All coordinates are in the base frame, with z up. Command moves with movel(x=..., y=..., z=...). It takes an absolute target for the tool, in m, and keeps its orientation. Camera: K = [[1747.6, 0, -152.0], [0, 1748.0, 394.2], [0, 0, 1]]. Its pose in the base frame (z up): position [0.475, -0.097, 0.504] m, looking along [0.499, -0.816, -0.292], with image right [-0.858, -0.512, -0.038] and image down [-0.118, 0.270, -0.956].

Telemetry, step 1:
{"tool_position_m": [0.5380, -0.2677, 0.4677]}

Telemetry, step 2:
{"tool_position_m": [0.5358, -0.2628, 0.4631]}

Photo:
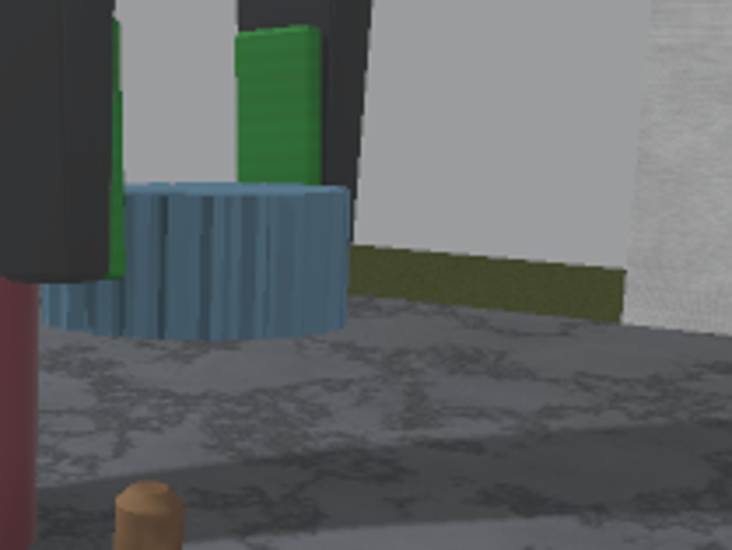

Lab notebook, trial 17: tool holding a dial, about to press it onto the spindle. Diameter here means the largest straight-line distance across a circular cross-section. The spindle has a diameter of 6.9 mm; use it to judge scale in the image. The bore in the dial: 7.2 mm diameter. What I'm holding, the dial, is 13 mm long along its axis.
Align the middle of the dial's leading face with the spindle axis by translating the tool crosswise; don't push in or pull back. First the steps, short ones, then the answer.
Now at [0.5358, -0.2628, 0.4631]
Move by [0.0013, 0.0078, 0.0000]
x: 0.5358 + 0.0013 = 0.5371
y: -0.2628 + 0.0078 = -0.2550
z: 0.4631 + 0.0000 = 0.4631
So: movel(x=0.5371, y=-0.2550, z=0.4631)
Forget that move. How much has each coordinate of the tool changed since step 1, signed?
[-0.0022, 0.0049, -0.0046]
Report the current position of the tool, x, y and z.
[0.5358, -0.2628, 0.4631]
